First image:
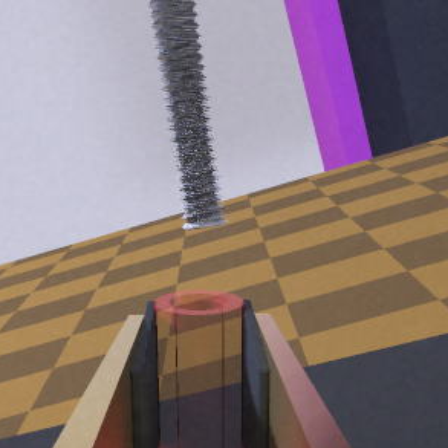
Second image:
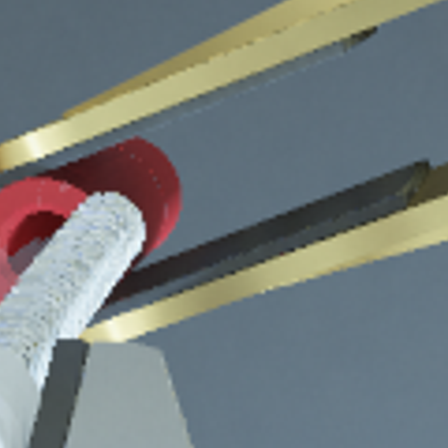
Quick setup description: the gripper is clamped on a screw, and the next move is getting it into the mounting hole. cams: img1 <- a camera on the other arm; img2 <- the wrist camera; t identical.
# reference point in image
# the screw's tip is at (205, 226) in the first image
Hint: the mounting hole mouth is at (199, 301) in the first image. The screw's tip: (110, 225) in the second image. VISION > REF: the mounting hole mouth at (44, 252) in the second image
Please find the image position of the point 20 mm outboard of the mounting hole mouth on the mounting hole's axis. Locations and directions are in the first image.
(197, 161)

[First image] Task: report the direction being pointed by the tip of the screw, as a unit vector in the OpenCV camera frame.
[0.15, 0.96, 0.23]

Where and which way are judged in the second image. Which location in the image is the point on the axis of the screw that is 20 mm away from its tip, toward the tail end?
(45, 311)

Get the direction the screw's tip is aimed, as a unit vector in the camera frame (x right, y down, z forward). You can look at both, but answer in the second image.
[0.07, -0.40, 0.91]

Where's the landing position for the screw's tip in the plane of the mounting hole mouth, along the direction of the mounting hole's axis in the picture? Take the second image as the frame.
(137, 204)

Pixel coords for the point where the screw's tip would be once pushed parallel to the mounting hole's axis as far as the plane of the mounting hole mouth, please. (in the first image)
(206, 321)

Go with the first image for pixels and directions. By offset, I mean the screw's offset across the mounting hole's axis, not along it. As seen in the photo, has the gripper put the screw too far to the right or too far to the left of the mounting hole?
It has put it too far to the right.

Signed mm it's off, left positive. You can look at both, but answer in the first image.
-0.9 mm

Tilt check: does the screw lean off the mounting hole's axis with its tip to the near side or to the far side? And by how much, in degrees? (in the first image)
7 degrees to the near side

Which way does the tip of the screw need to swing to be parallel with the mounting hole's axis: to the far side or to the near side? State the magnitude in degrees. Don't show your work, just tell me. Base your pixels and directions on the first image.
7 degrees to the far side

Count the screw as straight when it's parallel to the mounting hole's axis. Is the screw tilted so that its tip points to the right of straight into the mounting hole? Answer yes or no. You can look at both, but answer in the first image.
yes

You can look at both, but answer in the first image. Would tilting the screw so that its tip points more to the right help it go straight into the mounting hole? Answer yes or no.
no

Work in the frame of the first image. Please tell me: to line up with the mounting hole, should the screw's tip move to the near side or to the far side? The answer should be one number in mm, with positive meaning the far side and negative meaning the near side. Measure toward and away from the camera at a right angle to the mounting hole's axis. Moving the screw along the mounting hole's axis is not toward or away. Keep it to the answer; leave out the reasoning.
9.4
